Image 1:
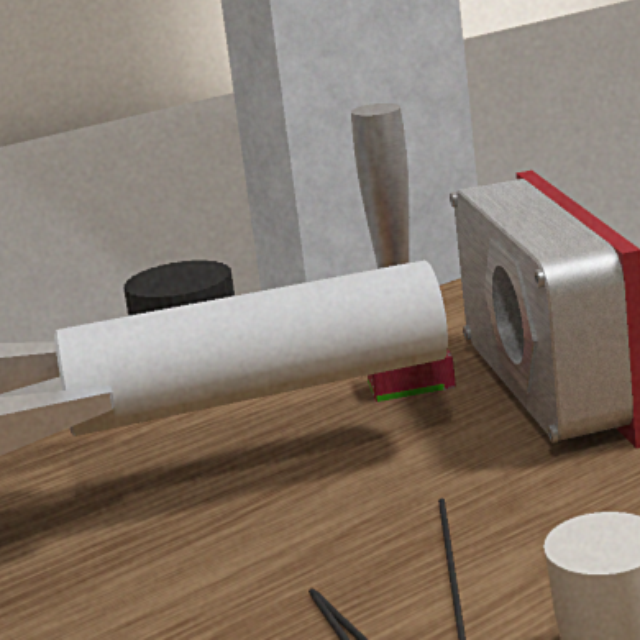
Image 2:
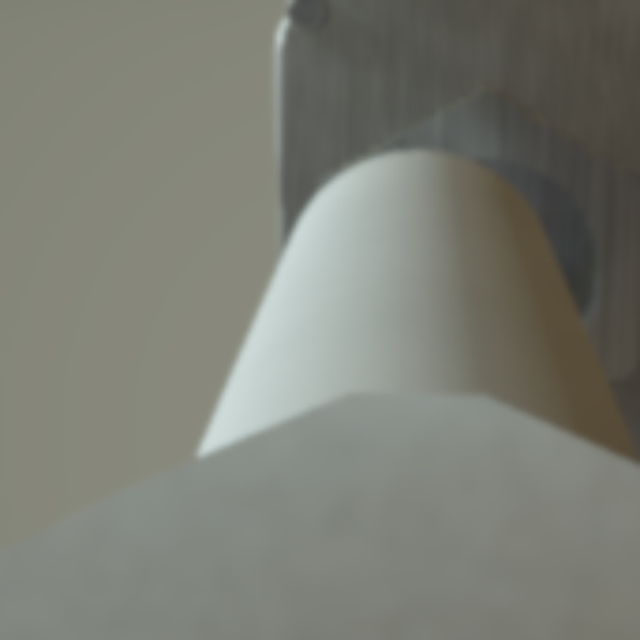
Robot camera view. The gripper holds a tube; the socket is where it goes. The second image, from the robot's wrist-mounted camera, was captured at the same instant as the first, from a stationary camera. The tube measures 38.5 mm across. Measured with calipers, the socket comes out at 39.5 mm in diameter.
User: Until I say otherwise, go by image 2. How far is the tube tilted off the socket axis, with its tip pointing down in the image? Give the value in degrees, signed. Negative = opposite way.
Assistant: 0.0
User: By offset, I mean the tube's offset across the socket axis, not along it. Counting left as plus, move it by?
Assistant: -11 mm
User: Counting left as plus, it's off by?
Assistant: 11 mm
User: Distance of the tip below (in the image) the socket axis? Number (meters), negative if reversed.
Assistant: -0.006
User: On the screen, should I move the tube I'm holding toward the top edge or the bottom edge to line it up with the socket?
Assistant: bottom
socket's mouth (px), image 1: [507, 314]
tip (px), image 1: [433, 309]
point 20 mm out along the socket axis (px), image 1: [459, 324]
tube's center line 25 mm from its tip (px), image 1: [369, 322]
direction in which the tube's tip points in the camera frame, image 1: [0.94, -0.16, 0.30]
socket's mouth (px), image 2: [483, 276]
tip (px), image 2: [419, 284]
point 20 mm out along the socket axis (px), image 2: [489, 307]
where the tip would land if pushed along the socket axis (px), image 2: [419, 237]
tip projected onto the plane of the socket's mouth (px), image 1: [510, 294]
